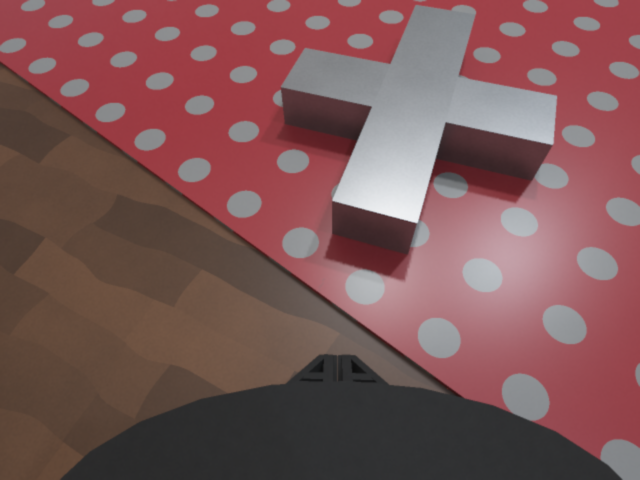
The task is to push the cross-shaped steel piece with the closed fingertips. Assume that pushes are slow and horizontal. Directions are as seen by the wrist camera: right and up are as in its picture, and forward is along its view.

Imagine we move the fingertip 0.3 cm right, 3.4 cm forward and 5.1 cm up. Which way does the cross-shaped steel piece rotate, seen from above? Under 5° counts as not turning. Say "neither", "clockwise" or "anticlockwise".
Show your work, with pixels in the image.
The push goes from (337, 368) to (341, 182).
In the image, it goes mostly up.
The center of mass is at (412, 110).
The push's line passes left of the center of mass.
Pushing up, left of the center of mass, turns it clockwise.
Answer: clockwise
